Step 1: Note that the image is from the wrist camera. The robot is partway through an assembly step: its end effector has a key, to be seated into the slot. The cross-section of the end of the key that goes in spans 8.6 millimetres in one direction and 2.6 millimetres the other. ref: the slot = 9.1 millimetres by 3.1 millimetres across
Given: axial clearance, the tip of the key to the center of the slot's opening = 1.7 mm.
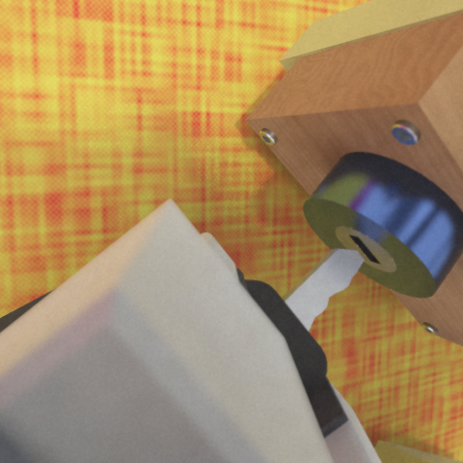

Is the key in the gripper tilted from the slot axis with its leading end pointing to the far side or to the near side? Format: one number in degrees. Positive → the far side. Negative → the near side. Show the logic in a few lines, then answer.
Leading end at [357, 255]
20 mm back along its center line: [291, 321]
If it were straight, that would be at [299, 331]
The difference has a component of 1.5 px to the near side
At about 0.67 px/mm, that's 1.5 / 0.67 = 2.2 mm
Its rear end leans asin(2.2 / 20) = 6° that way, so its leading end points to the far side
Answer: +6
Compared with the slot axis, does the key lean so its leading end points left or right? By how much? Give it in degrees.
Right, 7°
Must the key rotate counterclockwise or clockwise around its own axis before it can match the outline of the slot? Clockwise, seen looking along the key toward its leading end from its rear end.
Clockwise
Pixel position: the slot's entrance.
[364, 249]
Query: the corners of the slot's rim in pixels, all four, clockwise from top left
[348, 234], [358, 236], [381, 264], [371, 261]
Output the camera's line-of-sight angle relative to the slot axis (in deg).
71°
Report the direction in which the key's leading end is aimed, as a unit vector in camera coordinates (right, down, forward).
[0.73, -0.63, 0.28]
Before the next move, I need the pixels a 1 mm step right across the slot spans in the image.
5.0
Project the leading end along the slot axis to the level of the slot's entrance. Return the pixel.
[361, 249]
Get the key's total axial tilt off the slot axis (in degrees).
10°
